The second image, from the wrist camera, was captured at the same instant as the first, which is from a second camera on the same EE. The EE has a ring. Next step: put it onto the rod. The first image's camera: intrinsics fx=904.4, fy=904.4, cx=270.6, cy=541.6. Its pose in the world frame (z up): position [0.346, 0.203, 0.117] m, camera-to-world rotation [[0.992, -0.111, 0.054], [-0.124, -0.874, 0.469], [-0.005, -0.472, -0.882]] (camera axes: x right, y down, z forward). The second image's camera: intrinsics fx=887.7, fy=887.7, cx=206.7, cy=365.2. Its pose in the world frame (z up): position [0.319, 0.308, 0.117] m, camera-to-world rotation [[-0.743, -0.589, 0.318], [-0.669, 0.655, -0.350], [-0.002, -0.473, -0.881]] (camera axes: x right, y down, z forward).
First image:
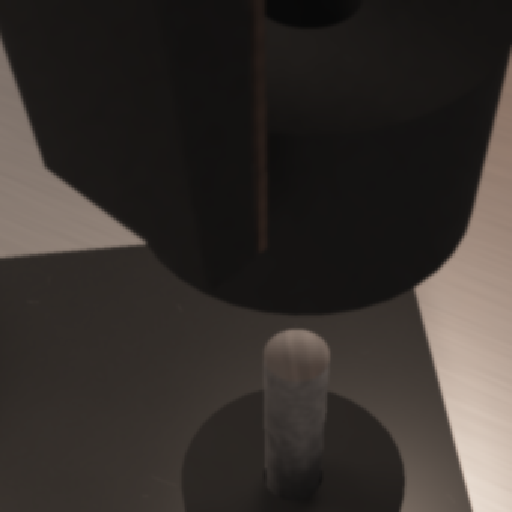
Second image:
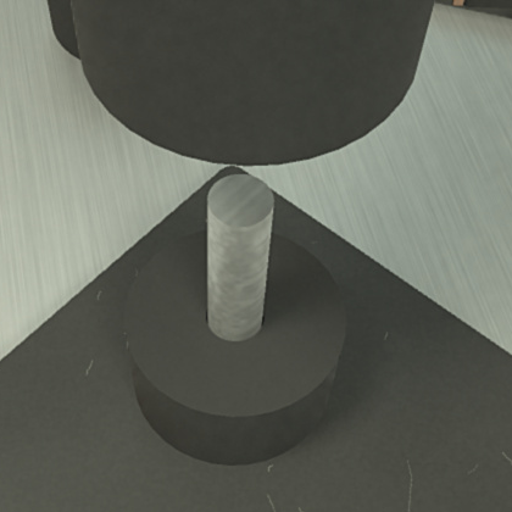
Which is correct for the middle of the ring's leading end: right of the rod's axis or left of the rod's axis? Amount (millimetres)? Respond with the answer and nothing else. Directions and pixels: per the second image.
0 mm

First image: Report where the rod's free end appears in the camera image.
(296, 355)

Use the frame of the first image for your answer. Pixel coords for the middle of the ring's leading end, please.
(302, 188)

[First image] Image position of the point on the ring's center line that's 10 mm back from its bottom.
(305, 75)

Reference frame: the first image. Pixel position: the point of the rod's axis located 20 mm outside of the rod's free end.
(301, 197)

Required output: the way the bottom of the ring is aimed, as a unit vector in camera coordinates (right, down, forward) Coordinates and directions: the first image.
[0.00, 0.47, 0.88]

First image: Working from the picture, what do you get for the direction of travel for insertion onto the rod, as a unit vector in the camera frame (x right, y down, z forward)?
[0.01, 0.47, 0.88]

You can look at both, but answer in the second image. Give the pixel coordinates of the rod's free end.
(240, 199)

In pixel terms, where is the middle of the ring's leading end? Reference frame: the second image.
(248, 37)

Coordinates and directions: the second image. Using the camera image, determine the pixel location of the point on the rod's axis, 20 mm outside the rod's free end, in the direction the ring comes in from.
(248, 47)

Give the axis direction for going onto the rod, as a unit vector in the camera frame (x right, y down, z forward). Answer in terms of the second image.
[0.00, 0.47, 0.88]

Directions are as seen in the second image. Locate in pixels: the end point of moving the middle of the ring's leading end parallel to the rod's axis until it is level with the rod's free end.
(240, 199)

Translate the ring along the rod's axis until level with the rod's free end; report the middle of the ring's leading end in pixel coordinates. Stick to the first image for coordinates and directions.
(296, 355)
